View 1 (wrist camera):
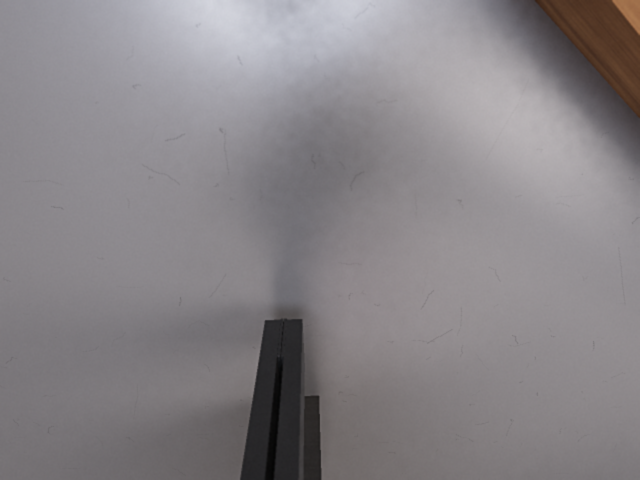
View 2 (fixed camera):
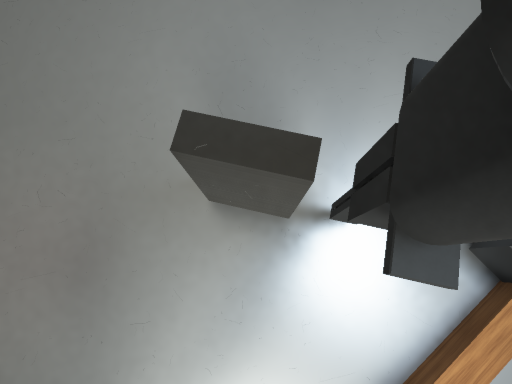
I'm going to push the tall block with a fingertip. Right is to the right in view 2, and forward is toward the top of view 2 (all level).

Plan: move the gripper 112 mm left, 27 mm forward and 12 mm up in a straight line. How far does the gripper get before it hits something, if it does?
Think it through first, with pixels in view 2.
Path of the gripper's tip: [343, 214] to [190, 175]
Height above the table: 10 mm to 22 mm
After 27 mm, a finger hits the tall block at [309, 161].
Answer: About 27 mm
